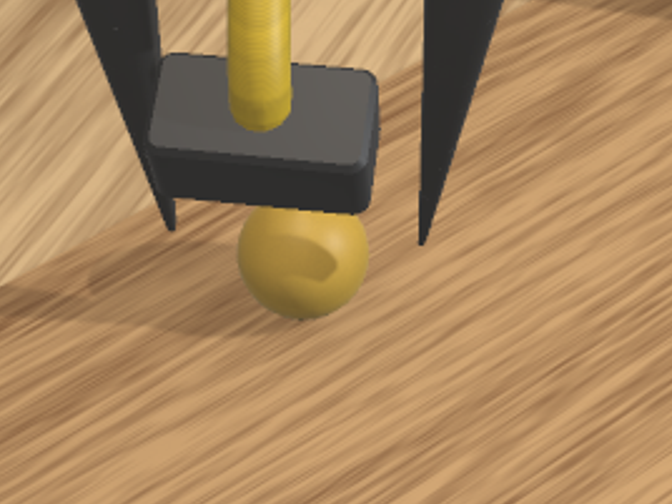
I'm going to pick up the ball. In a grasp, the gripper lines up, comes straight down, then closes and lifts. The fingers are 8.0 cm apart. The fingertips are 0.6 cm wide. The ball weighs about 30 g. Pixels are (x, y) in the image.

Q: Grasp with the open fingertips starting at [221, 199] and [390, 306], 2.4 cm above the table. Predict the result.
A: It's held firmly, and lifts cleanly.
